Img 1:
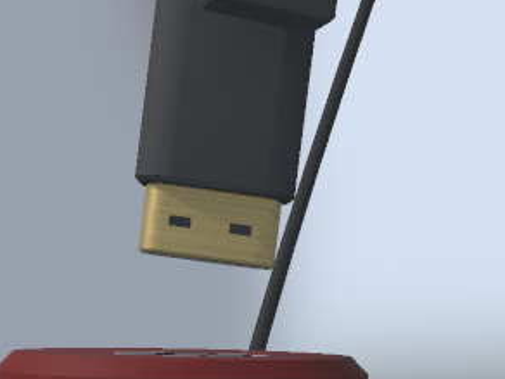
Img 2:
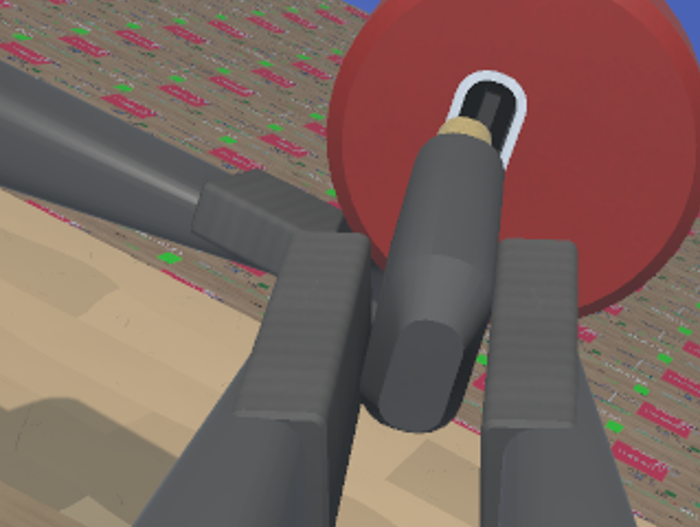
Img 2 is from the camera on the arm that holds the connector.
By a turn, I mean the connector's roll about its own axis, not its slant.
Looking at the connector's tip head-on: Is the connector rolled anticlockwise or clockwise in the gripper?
anticlockwise
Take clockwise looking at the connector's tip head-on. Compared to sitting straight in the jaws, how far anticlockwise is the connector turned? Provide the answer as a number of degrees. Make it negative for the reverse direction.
15
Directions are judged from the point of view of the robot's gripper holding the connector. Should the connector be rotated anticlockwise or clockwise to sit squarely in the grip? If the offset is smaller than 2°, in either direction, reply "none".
anticlockwise
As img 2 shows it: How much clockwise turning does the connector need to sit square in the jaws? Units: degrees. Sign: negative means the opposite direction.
-15
